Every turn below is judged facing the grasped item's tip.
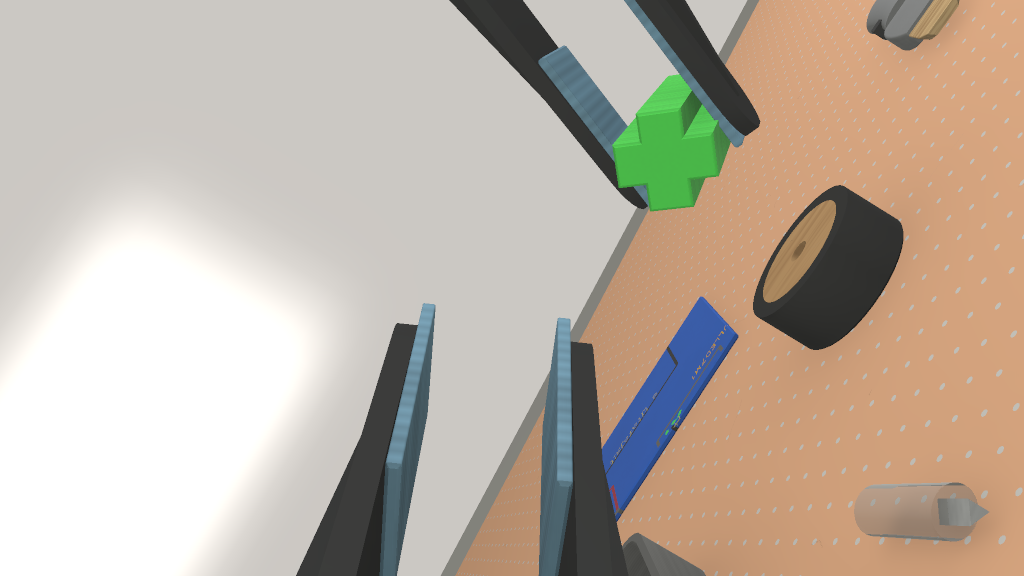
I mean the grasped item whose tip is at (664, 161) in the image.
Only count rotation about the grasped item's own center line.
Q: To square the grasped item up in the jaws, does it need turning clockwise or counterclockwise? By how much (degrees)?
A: 29 deg counterclockwise
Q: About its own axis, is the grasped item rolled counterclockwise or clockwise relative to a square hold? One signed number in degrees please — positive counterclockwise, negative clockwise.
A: -29
